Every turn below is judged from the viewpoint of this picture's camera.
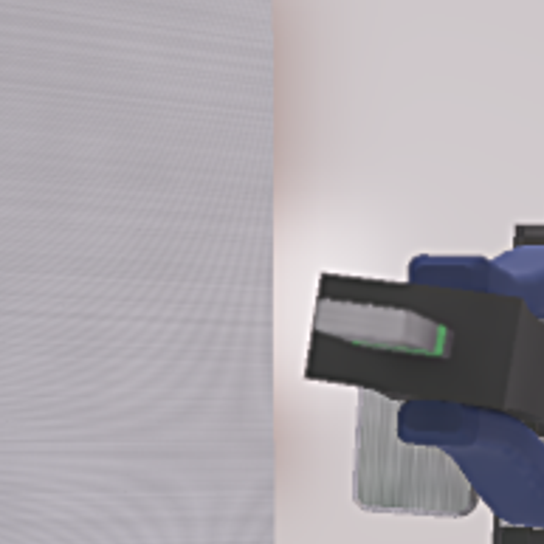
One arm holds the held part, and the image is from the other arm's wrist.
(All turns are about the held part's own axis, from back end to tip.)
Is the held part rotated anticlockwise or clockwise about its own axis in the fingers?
Clockwise
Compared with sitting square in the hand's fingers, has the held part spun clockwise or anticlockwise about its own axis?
Clockwise
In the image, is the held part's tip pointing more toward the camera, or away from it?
Toward
